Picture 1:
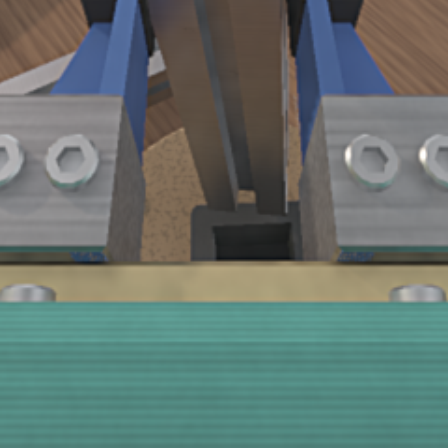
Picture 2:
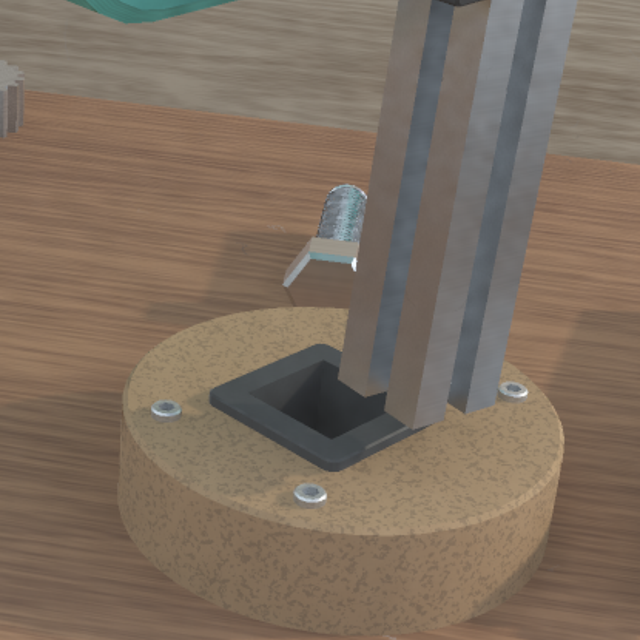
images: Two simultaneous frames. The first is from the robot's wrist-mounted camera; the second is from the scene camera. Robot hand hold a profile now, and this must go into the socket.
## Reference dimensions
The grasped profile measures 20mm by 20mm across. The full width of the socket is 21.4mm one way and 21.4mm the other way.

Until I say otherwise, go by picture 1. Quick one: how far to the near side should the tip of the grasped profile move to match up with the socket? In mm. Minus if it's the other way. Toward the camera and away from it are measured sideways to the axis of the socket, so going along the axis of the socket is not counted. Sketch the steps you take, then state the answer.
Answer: Picture 1: tip at [249, 174], socket at [254, 267]
Picture 2: tip at [415, 392], socket at [327, 398]
Let g be the gap along the axis, d the offset away from picture 1's camera, and s the offset to the right in picture 1
s ≈ -1.0 mm
In picture 1 it looks 22.1 mm out along the axis: 0.23 g + 0.97 d + 0.01 s = 22.1
In picture 2 it looks 2.8 mm out along the axis: 0.87 g - 0.33 d - 0.36 s = 2.8
Solving: g = 10.5 mm, d = 20.3 mm
So: +20.3

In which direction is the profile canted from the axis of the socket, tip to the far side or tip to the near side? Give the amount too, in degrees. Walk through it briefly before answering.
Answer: If it were straight, the profile would be seen about 20° from end-on
It's seen about 21° from end-on
Its top leans 21 - 20 = 1° to the far side, so its tip points to the near side
So: Near side, 1°

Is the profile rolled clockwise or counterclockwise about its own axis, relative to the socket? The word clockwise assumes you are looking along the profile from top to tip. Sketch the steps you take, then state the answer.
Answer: Across its tip, its midline runs from [212, 171] to [287, 177]
Matched to the socket, that would run from [212, 176] to [287, 171]
So it's rolled about 8° clockwise
So: Clockwise

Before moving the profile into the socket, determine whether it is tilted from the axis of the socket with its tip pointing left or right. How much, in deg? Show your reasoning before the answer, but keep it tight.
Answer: Tip at [249, 174]
50 mm back along its center line: [237, 82]
If it were straight, that would be at [248, 84]
The difference has a component of 11.6 px left
At about 4.86 px/mm, that's 11.6 / 4.86 = 2.4 mm
Its top leans asin(2.4 / 50) = 3° that way, so its tip points right
So: Right, 3°
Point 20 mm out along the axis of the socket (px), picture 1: [254, 246]
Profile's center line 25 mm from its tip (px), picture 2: [438, 265]
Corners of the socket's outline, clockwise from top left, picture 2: [247, 393], [323, 359], [406, 403], [331, 439]
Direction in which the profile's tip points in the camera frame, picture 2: [-0.11, 0.90, 0.42]
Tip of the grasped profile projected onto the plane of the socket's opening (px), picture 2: [408, 442]
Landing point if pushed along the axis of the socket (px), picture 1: [250, 188]

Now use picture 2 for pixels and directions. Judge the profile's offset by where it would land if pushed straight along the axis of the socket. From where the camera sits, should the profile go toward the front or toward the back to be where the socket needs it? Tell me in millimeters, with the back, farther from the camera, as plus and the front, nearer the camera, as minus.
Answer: +12.4 mm
